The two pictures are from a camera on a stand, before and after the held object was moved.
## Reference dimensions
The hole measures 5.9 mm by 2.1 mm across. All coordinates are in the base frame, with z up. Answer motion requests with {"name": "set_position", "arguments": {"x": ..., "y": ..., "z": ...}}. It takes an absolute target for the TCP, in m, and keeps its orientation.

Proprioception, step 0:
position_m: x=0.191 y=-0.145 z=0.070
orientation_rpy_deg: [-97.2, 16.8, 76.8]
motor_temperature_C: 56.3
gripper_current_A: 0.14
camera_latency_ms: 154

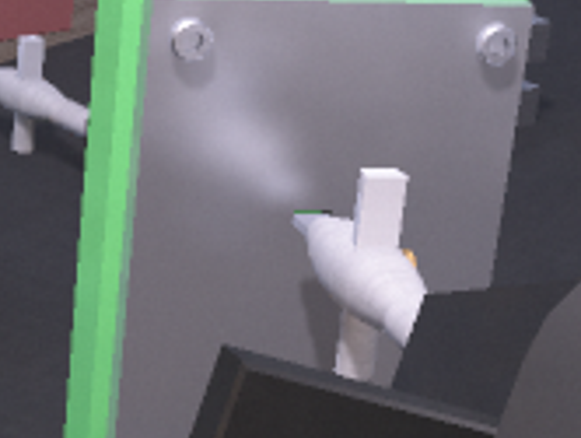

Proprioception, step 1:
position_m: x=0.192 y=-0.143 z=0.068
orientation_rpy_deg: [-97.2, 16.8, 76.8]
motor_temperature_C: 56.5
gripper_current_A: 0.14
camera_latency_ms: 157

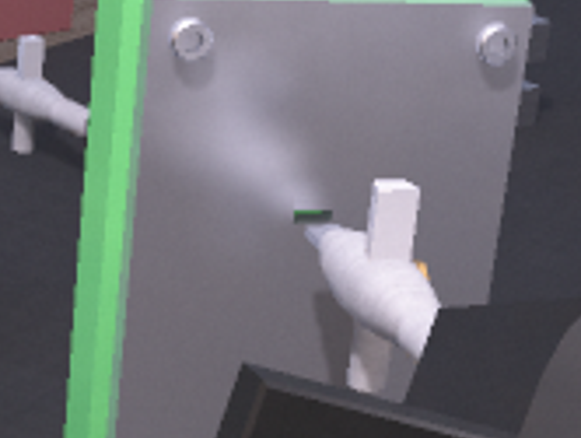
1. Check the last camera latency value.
157 ms

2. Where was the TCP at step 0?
x=0.191 y=-0.145 z=0.070

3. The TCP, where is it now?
x=0.192 y=-0.143 z=0.068
